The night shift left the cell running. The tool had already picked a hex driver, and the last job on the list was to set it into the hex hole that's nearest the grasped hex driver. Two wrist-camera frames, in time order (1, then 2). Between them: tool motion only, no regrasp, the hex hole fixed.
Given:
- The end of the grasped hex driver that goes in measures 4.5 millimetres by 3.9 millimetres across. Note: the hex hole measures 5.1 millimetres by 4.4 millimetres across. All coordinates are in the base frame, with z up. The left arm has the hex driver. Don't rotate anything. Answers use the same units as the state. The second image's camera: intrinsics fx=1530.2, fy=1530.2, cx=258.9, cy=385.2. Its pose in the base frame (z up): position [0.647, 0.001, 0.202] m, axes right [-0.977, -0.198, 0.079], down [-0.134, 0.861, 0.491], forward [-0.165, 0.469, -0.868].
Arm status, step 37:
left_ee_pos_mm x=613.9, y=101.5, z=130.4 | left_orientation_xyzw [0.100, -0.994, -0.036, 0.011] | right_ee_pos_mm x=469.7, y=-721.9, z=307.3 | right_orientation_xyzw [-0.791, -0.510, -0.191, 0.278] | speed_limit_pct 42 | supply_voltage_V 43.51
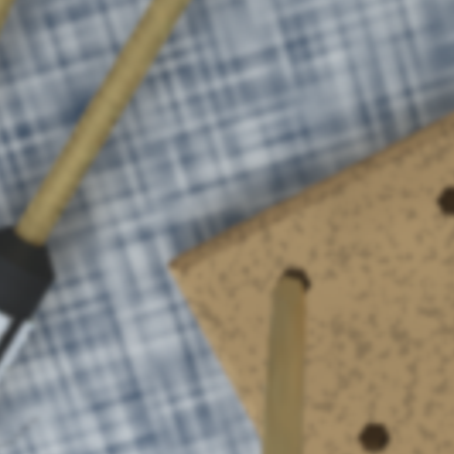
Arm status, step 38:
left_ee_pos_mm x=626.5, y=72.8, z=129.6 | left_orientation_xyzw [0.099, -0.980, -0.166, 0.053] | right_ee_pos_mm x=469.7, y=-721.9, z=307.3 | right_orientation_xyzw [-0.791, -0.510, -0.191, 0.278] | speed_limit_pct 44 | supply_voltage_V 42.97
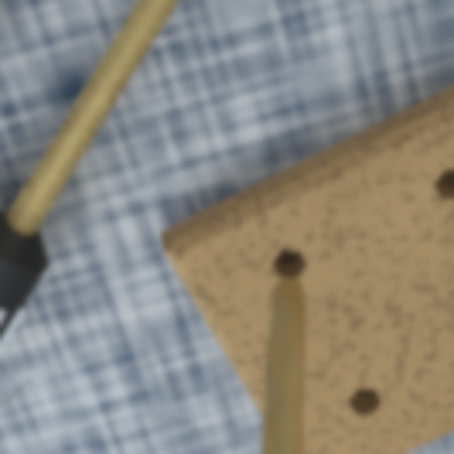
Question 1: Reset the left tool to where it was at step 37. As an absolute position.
x=613.9, y=101.5, z=130.4
